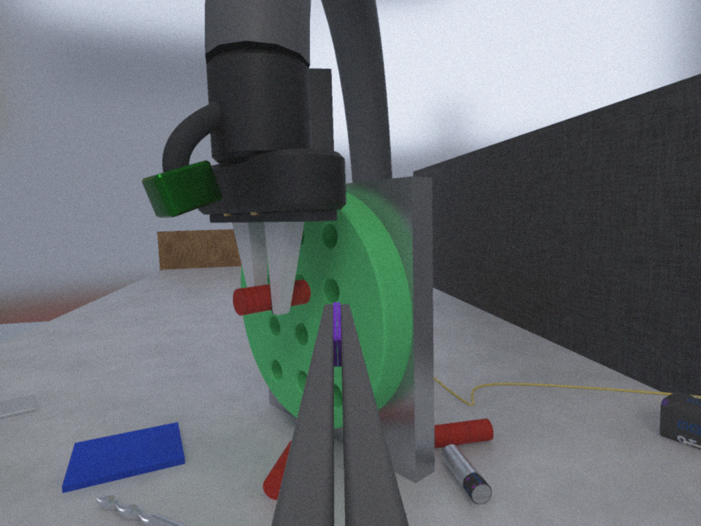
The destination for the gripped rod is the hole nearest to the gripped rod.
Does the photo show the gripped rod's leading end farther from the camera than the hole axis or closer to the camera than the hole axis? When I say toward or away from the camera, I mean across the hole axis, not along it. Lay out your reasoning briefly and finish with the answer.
Tip at (303, 291), hole at (330, 290)
Gap along the axis ≈ 17.3 mm
Pushed straight in, it lands at (323, 288)
Its miss has a component of 6.7 px farther from the camera
Scale that way ≈ 0.86 px/mm
Offset = 6.7 / 0.86 = 7.8 mm
So: farther
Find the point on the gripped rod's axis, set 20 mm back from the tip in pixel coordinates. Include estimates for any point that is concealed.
(278, 295)
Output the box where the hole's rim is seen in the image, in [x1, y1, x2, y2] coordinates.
[322, 278, 338, 302]
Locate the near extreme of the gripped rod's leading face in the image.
(310, 290)
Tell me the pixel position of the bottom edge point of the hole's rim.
(332, 302)
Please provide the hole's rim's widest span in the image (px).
24
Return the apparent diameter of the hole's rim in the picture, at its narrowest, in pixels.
15
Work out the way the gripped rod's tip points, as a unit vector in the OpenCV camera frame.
[0.74, -0.09, 0.66]
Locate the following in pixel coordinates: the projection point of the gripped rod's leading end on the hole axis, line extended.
(310, 294)
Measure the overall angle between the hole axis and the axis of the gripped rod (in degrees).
0
